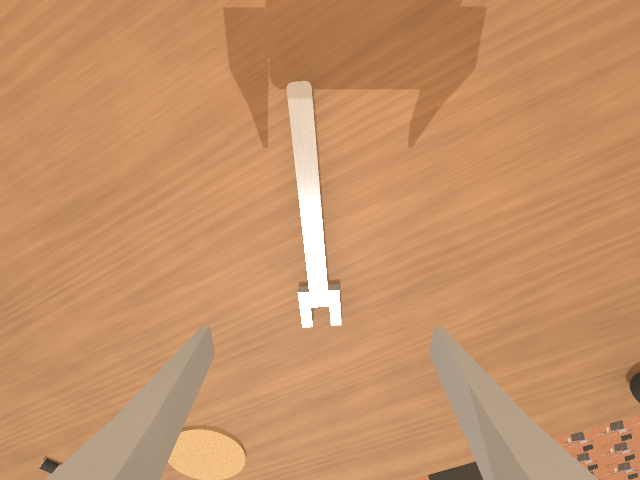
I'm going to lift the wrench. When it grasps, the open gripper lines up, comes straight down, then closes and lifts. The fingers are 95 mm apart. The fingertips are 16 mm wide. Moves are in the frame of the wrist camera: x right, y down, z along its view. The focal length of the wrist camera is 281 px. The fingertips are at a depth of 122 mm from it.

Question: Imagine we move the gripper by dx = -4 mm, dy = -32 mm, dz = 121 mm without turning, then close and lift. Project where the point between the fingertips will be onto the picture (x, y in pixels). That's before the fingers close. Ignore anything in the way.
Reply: (315, 253)

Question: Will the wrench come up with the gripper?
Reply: Yes.

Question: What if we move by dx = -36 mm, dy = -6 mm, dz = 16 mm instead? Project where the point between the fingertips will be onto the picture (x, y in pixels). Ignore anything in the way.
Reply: (247, 315)

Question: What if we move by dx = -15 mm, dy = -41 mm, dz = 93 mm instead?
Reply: (302, 243)
